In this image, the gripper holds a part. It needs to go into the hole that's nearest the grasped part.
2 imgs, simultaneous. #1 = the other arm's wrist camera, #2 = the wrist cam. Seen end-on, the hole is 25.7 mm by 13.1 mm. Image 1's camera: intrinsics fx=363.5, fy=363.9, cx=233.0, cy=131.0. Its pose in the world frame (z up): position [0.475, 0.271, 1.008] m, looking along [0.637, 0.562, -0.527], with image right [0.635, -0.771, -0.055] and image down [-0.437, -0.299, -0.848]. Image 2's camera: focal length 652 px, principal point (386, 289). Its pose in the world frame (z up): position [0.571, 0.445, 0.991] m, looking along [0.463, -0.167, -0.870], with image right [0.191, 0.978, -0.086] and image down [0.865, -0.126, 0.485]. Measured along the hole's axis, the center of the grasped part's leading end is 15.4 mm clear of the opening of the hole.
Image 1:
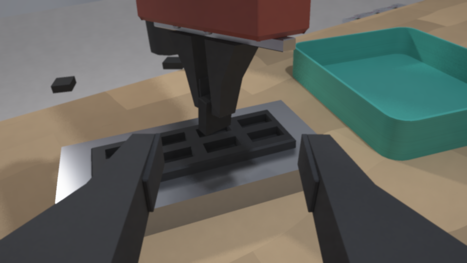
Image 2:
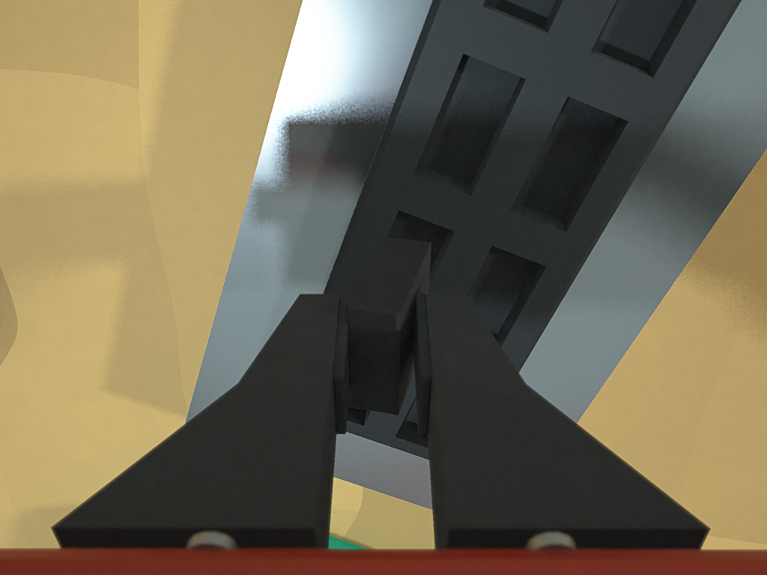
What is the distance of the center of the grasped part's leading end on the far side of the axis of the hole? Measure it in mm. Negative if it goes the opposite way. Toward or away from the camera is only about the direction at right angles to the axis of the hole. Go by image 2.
-4
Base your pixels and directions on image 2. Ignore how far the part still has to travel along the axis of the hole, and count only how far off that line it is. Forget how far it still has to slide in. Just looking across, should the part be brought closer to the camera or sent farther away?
farther away
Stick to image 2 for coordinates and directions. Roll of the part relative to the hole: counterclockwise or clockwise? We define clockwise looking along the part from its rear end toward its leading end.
counterclockwise
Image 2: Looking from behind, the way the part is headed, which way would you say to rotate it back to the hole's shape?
Clockwise.
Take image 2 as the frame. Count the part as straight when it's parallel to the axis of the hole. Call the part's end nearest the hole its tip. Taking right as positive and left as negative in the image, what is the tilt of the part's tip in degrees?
9°
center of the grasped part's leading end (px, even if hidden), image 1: (214, 127)
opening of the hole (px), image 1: (221, 144)
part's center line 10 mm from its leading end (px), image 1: (215, 116)
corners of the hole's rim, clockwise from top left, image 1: (202, 143), (235, 136), (241, 144), (207, 153)
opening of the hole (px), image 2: (405, 269)
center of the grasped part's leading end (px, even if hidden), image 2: (407, 286)
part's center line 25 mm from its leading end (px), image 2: (375, 356)
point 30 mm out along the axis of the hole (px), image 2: (395, 343)
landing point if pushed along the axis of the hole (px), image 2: (411, 253)
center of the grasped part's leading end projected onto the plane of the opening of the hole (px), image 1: (216, 145)
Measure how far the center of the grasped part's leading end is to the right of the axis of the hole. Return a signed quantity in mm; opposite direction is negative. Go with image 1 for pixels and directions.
-4
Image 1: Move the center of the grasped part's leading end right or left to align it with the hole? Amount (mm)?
right, 4 mm
